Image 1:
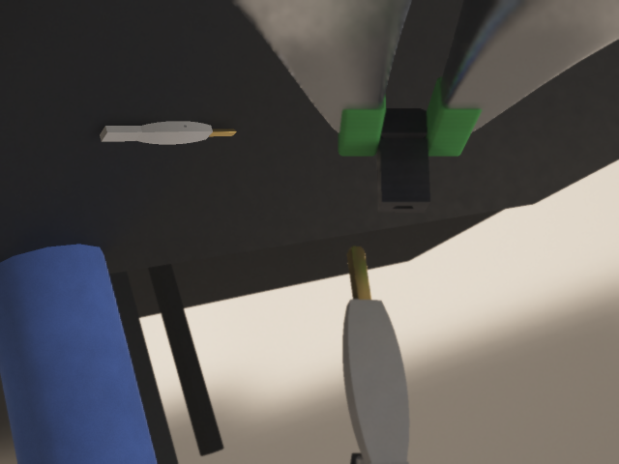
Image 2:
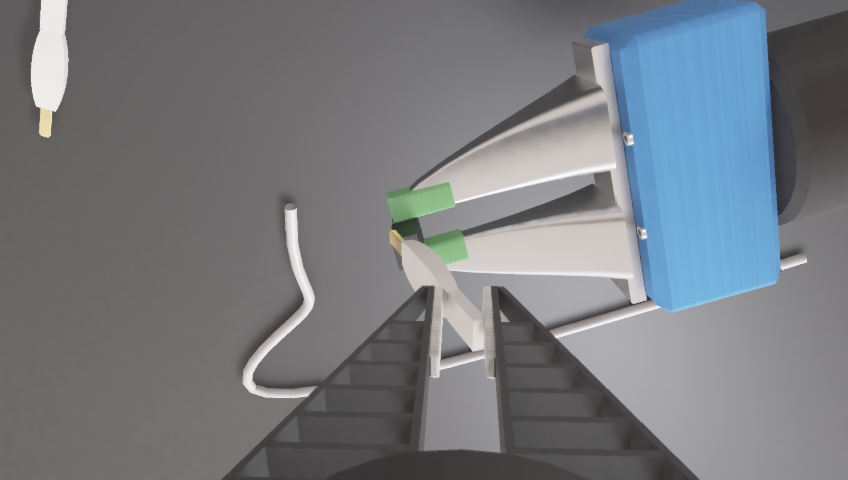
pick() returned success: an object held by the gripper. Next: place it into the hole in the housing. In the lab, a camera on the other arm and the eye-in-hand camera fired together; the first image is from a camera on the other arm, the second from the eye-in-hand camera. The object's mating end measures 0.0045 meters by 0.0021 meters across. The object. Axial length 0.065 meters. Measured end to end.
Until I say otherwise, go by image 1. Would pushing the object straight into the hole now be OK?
No. Tilt the object's rear end 7° left and 18° to the far side, pivoting on its tip. Roll it 13° counterclockwise, as seen from its rear end. Move the object 11 mm right and 1 mm to the near side. Then push it straight in.
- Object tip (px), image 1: (356, 247)
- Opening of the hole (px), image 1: (403, 207)
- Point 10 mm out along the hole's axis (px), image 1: (404, 248)
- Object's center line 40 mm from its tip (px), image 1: (379, 415)
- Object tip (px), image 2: (391, 234)
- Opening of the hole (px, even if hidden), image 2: (408, 252)
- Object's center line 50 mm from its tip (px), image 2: (453, 305)
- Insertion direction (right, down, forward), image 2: [-0.02, -0.38, 0.93]
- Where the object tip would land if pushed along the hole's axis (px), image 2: (392, 223)
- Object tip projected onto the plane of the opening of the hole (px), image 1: (355, 209)
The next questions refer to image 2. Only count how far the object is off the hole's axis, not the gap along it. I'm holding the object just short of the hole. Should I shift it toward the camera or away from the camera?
I should shift it away from the camera.
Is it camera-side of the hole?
Yes.
